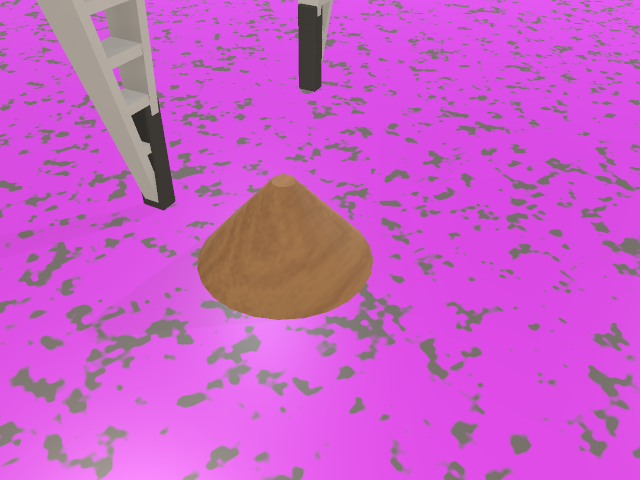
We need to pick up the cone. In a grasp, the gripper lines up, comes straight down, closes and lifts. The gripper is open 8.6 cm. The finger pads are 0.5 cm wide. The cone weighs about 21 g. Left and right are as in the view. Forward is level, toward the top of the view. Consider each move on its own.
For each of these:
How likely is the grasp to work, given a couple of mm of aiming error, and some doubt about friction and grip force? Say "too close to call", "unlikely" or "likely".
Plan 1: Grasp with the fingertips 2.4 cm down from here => unlikely
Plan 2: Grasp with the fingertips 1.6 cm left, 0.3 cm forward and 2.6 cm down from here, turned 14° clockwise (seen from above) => unlikely
